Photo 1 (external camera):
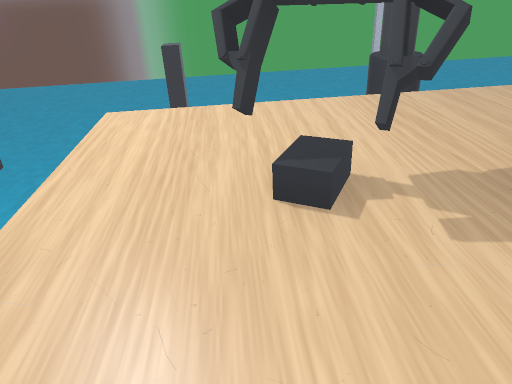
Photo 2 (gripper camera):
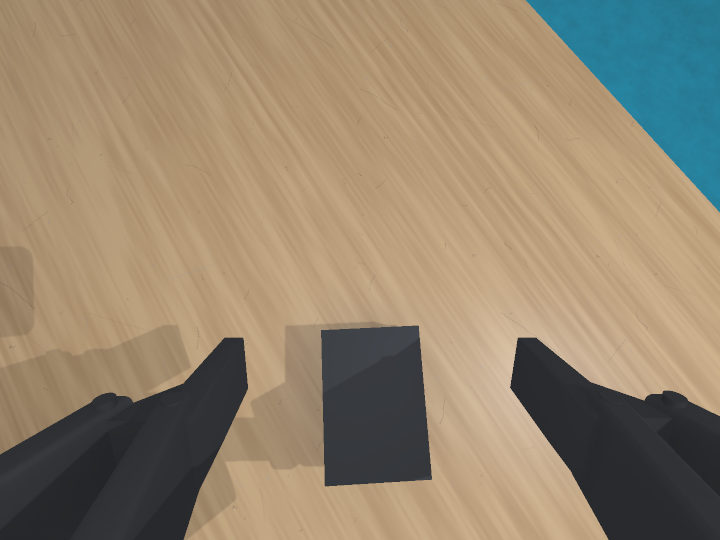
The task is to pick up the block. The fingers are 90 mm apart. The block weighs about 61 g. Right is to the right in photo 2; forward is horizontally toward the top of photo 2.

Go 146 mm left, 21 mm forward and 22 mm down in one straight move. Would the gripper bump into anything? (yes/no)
no
